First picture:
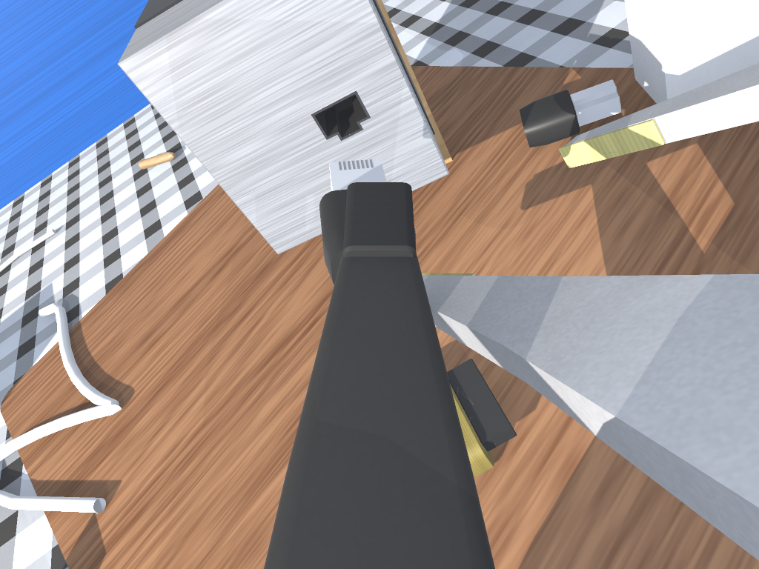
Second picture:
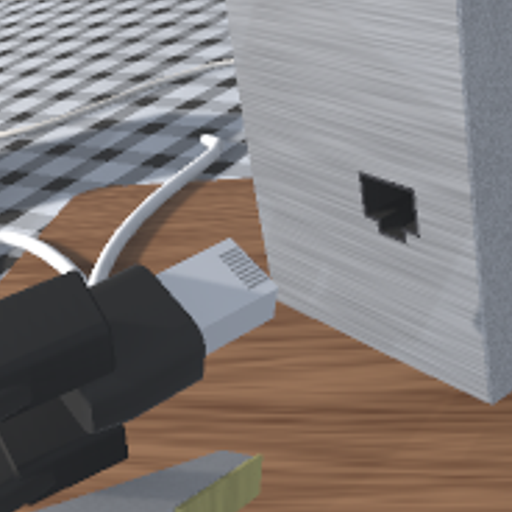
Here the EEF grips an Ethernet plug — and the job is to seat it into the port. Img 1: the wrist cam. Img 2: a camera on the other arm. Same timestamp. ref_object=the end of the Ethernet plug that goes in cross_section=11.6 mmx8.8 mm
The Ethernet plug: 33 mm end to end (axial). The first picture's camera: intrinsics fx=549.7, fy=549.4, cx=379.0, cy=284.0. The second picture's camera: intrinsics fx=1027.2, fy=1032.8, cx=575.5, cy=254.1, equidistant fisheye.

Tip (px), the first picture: (355, 172)
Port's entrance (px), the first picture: (341, 116)
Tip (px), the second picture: (252, 277)
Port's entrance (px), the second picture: (388, 203)
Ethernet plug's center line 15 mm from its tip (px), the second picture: (170, 320)
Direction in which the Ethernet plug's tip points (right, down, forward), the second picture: [0.60, -0.39, 0.70]
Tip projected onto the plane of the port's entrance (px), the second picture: (393, 205)
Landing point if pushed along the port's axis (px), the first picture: (344, 114)

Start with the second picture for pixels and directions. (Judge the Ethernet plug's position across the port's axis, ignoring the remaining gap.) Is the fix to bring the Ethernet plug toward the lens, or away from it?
Away from the lens, 0.9 mm.

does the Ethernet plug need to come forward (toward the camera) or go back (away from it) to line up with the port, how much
back, 0.9 mm

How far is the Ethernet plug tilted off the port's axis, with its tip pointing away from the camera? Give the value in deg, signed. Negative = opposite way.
1

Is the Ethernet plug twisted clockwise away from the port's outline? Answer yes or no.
Yes

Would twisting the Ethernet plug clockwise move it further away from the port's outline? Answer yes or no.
Yes

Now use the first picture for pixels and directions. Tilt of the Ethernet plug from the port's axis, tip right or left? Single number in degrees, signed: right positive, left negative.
0
